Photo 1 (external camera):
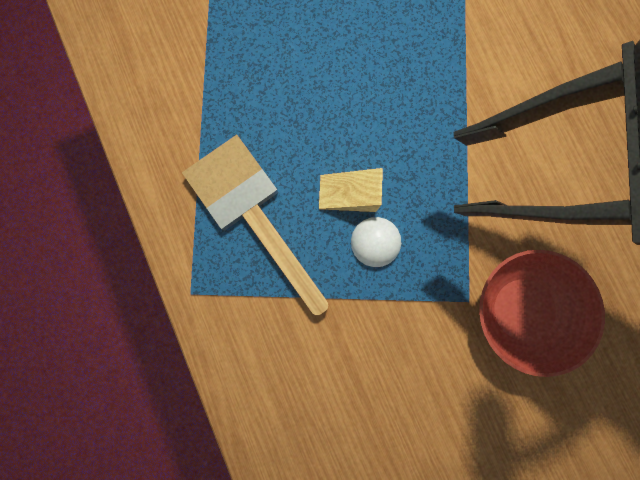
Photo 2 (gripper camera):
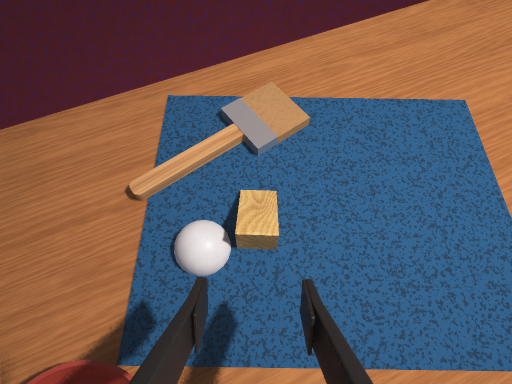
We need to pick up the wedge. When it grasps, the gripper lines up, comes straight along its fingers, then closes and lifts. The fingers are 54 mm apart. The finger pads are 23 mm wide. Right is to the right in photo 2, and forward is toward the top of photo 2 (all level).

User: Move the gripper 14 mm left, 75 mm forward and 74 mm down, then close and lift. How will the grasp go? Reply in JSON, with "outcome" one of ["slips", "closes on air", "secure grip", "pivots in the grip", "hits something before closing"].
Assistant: {"outcome": "hits something before closing"}

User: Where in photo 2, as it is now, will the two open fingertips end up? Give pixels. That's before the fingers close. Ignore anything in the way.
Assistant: [208, 222] and [268, 223]

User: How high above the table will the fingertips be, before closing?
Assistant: 13 mm
